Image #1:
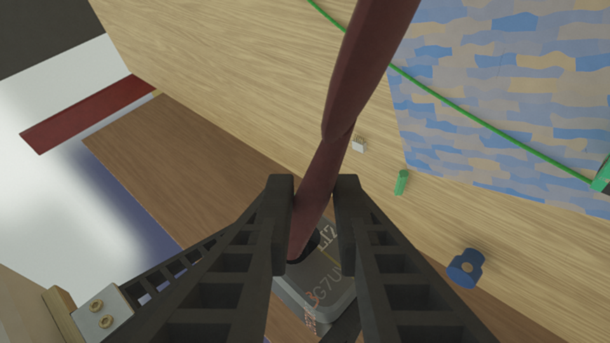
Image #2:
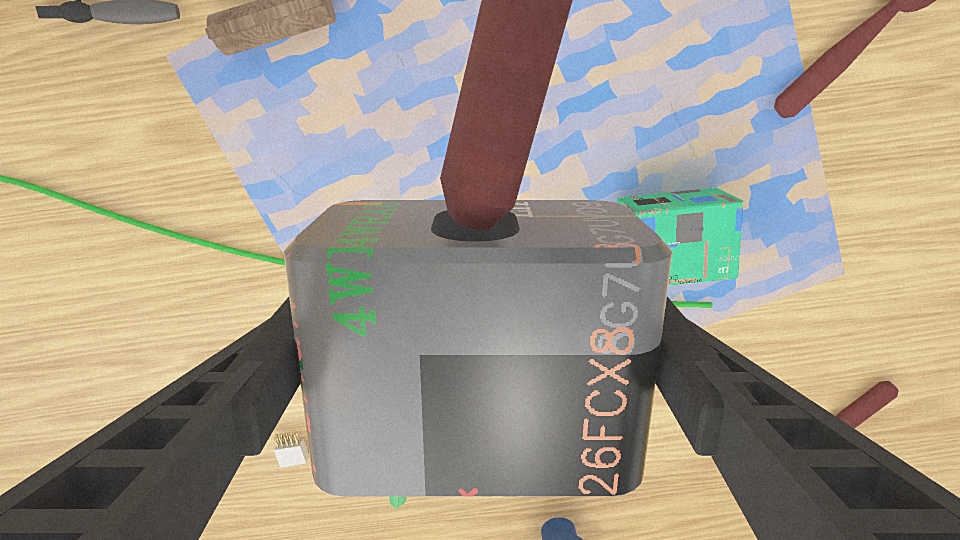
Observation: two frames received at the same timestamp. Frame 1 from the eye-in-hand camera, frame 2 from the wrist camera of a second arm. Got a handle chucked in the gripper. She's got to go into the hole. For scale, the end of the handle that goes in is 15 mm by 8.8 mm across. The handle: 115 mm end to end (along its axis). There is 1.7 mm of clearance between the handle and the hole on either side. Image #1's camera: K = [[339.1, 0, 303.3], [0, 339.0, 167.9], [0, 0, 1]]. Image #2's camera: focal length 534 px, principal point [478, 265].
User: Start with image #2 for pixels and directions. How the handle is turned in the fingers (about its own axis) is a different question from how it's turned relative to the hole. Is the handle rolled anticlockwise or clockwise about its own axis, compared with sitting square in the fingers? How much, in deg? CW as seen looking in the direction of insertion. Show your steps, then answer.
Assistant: Across its leading end, its midline runs from [450, 216] to [486, 222]
Square in the fingers, that would run from [455, 219] to [482, 219]
So it's rolled about 28° clockwise
So: 28° clockwise
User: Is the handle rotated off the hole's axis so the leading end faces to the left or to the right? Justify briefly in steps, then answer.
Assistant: Leading end at [468, 219]
20 mm back along its center line: [506, 71]
If it were straight, that would be at [467, 65]
The difference has a component of 39.1 px to the right
At about 7.88 px/mm, that's 39.1 / 7.88 = 5.0 mm
Its back end leans asin(5.0 / 20) = 14° that way, so its leading end points to the left
So: left
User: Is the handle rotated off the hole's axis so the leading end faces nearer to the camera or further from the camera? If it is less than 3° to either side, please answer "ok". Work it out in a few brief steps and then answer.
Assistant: If it were straight, the handle would be seen about 75° from end-on
It's seen about 76° from end-on
Its back end leans 76 - 75 = 1° further from the camera, so its leading end points nearer to the camera
So: ok
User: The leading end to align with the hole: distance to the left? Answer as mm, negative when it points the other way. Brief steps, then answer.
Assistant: Leading end at [468, 219], hole at [475, 222]
Gap along the axis ≈ 1.0 mm
Pushed straight in, it lands at [468, 226]
Its miss has a component of 6.5 px to the left
Scale that way ≈ 7.08 px/mm
Offset = 6.5 / 7.08 = 0.9 mm
So: -0.9
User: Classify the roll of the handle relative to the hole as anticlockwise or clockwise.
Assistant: anticlockwise
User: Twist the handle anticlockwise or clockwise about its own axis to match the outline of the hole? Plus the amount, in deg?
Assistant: 16° clockwise
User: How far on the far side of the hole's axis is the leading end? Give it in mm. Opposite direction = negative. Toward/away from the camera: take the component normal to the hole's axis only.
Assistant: -1.9
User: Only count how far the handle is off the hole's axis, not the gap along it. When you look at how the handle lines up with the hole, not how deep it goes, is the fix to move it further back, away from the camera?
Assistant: Yes
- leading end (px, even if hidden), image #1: [293, 243]
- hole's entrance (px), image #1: [298, 242]
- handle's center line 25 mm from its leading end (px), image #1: [303, 219]
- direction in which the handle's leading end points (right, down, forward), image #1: [-0.15, 0.49, 0.86]
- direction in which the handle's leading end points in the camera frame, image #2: [-0.25, 0.92, 0.31]
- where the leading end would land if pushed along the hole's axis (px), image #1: [293, 244]
